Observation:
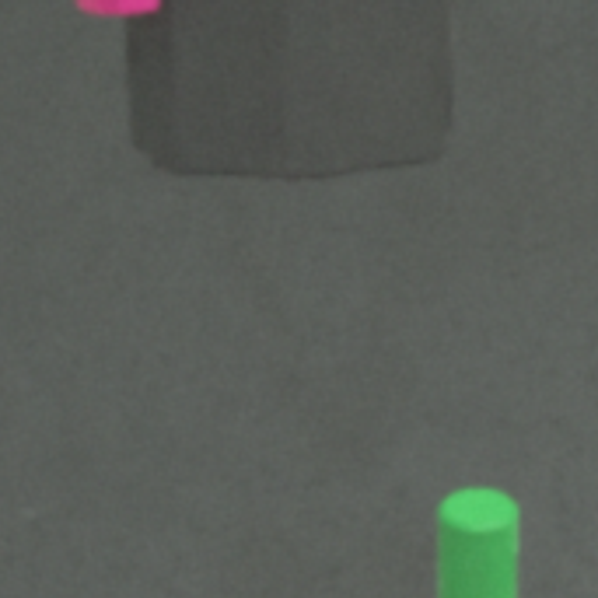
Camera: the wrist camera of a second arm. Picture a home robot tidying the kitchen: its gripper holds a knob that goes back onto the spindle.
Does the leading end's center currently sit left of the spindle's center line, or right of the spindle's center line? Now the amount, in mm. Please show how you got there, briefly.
Leading end at (293, 141), spindle at (478, 505)
Gap along the axis ≈ 27.5 mm
Pushed straight on, it lands at (317, 515)
Its miss has a component of 161.2 px left
Scale that way ≈ 14.11 px/mm
Offset = 161.2 / 14.11 = 11.4 mm
Answer: Left, 11.4 mm
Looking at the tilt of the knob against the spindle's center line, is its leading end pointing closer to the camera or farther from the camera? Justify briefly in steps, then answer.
If it were straight, the knob would be seen about 75° from end-on
It's seen about 77° from end-on
Its tail end leans 77 - 75 = 2° farther from the camera, so its leading end points closer to the camera
Answer: Closer
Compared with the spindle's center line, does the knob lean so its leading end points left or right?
Left
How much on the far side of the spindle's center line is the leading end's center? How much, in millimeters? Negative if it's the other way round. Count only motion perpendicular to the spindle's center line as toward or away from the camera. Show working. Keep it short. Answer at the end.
Leading end at (293, 141), spindle at (478, 505)
Gap along the axis ≈ 27.5 mm
Pushed straight on, it lands at (317, 515)
Its miss has a component of 3.8 px closer to the camera
Scale that way ≈ 7.06 px/mm
Offset = 3.8 / 7.06 = 0.5 mm
Answer: -0.5
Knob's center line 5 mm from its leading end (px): (293, 64)
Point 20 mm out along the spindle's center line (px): (480, 242)
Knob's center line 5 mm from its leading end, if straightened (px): (289, 65)
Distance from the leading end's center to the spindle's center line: 11.4 mm
